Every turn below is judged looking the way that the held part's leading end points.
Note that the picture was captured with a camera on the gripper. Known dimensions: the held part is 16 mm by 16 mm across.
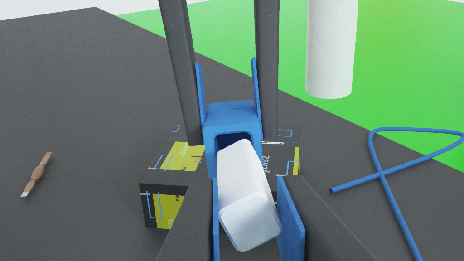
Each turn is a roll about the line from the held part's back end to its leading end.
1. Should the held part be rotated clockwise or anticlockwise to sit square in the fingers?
clockwise
